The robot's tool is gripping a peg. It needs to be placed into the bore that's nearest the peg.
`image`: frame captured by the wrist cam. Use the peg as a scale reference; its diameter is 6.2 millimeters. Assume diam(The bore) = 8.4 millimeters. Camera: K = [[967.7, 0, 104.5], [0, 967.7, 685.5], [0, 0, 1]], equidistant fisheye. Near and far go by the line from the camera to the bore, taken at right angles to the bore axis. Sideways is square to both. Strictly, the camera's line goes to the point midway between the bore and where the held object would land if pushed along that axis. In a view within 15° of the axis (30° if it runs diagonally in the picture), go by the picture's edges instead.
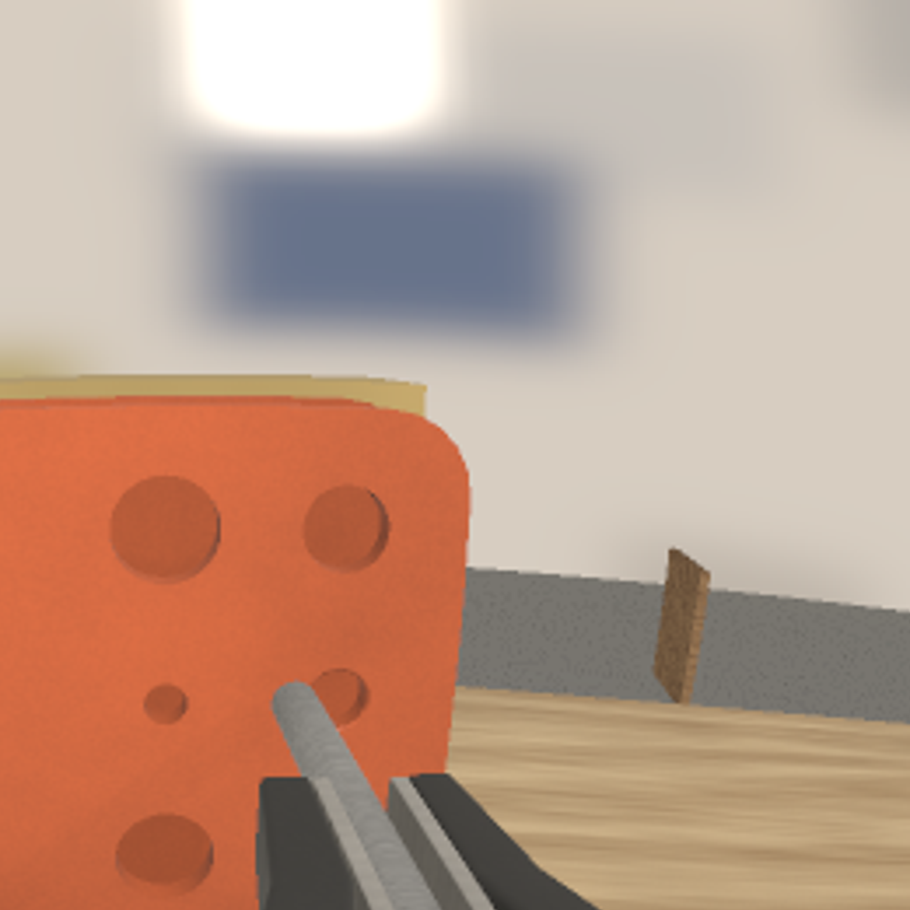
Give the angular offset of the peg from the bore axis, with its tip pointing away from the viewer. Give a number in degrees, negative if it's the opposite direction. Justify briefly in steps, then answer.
Tip at (294, 703)
30 mm back along its center line: (346, 803)
If it were straight, that would be at (348, 806)
The difference has a component of 3.9 px toward the viewer
At about 8.2 px/mm, that's 3.9 / 8.2 = 0.5 mm
Its rear end leans asin(0.5 / 30) = 1° that way, so its tip points away from the viewer
Answer: 1
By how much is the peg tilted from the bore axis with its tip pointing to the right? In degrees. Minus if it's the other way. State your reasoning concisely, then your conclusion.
Tip at (294, 703)
30 mm back along its center line: (346, 803)
If it were straight, that would be at (348, 806)
The difference has a component of 0.3 px to the left
At about 9.58 px/mm, that's 0.3 / 9.58 = 0.0 mm
Its rear end leans asin(0.0 / 30) = 0° that way
Answer: 0
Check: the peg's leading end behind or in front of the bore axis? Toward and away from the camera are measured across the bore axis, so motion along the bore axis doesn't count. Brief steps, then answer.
Tip at (294, 703), bore at (337, 700)
Gap along the axis ≈ 3.1 mm
Pushed straight in, it lands at (290, 695)
Its miss has a component of 28.7 px toward the viewer
Scale that way ≈ 6.7 px/mm
Offset = 28.7 / 6.7 = 4.3 mm
Answer: in front
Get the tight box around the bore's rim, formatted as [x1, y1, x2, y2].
[308, 671, 366, 728]
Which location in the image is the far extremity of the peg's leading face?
(305, 721)
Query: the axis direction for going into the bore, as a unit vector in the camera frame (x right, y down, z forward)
[-0.01, -0.34, 0.94]
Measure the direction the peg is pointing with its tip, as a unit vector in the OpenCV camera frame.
[0.00, -0.33, 0.94]
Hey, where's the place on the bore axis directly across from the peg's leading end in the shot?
(342, 708)
